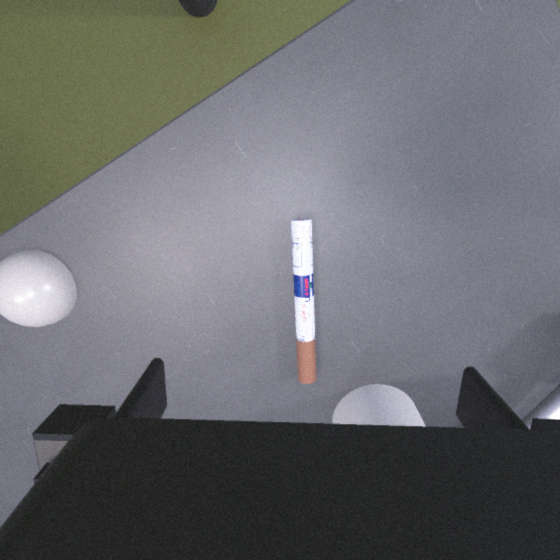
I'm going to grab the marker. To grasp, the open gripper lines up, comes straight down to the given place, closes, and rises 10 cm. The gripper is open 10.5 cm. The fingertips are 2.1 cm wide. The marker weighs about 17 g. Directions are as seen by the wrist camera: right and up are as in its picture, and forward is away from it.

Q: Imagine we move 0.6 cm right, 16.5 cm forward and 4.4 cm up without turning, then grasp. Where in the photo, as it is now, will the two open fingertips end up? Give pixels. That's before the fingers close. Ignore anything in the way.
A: [235, 271] and [369, 274]

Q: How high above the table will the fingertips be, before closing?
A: 1.5 cm

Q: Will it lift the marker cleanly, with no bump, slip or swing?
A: No.
